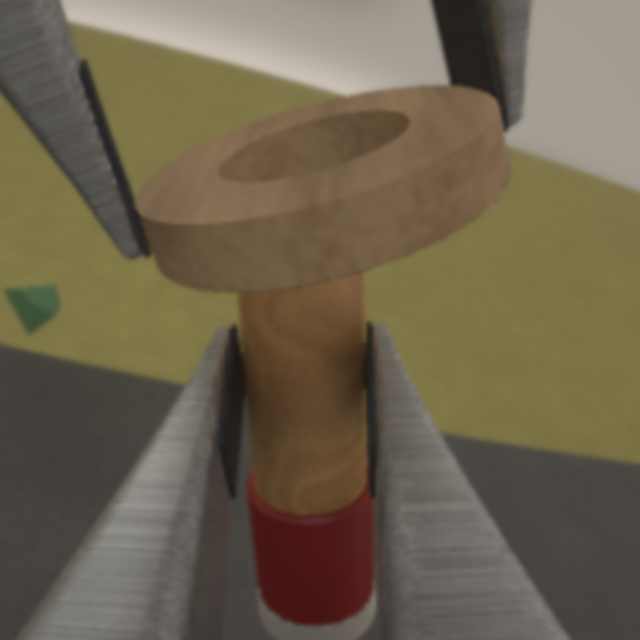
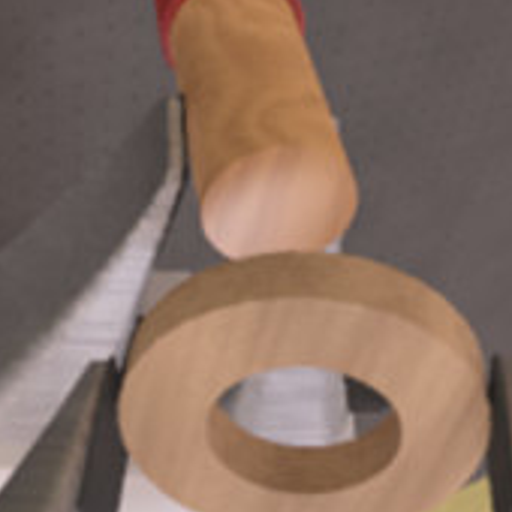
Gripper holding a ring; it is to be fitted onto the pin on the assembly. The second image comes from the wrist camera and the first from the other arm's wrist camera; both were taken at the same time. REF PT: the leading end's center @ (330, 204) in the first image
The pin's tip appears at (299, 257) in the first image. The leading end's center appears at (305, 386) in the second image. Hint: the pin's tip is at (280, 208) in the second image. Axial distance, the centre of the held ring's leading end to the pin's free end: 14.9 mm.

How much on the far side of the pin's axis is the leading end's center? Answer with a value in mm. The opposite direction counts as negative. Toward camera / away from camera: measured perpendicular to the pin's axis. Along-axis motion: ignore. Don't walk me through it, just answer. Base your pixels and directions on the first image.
-18

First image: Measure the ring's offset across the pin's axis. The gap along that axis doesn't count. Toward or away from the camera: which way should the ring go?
Away from the camera

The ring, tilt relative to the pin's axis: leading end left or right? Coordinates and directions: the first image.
Right

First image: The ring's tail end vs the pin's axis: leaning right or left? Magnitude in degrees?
14 deg left
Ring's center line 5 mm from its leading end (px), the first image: (320, 168)
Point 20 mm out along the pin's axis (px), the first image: (295, 132)
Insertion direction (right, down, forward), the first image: [0.01, 0.91, 0.42]
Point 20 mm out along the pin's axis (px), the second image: (311, 320)
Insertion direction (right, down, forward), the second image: [-0.24, -0.70, 0.67]
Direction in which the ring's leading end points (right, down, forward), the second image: [-0.01, -0.67, 0.74]
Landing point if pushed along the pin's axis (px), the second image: (285, 305)
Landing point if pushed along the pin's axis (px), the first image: (332, 307)
